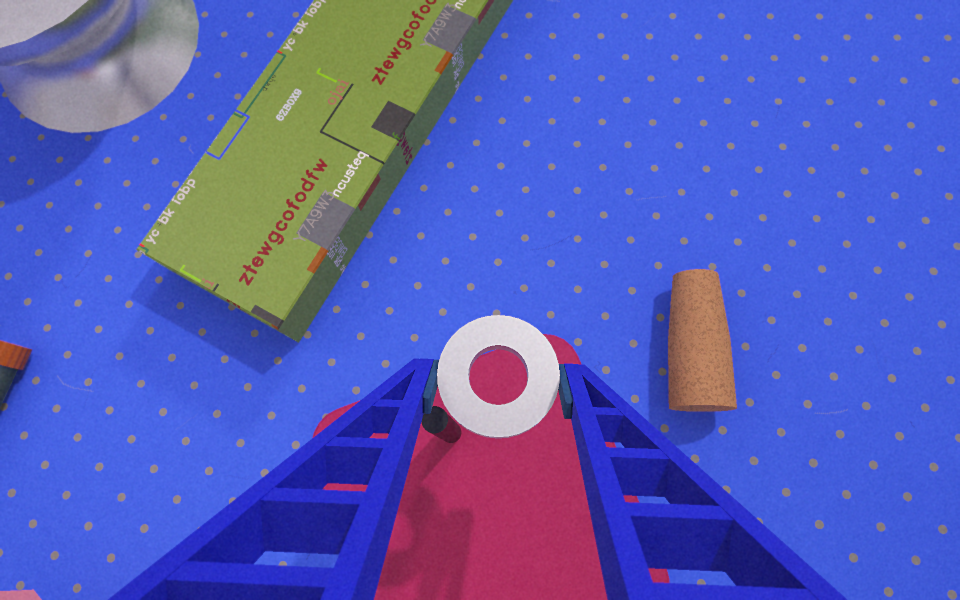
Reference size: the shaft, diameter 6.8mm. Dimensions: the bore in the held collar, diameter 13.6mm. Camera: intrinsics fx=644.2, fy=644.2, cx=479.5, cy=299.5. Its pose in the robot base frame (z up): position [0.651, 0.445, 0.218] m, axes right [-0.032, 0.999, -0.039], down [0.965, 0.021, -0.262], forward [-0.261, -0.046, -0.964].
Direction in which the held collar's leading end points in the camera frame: [0.02, 0.27, 0.96]
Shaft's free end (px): (434, 419)
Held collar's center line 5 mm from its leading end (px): (498, 374)
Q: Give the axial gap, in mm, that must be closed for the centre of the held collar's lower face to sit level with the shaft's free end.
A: Hard to tell from nearly end-on: about 3 to 21 mm. A side view would settle it.
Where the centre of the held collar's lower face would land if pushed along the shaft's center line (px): (498, 386)
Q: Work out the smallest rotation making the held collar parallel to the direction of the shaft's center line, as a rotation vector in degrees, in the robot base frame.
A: [1, 0, 0]
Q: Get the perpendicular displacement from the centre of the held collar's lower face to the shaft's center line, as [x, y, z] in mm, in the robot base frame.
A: [8.8, -16.0, 0.0]
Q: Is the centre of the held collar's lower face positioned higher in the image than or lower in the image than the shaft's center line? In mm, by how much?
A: 8.3 mm higher
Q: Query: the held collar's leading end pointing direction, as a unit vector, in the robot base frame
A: [0.01, -0.02, -1.00]
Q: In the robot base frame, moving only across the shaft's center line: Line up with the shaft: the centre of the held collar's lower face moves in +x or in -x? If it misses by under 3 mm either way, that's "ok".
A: +x
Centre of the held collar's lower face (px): (498, 378)
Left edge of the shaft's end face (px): (421, 419)
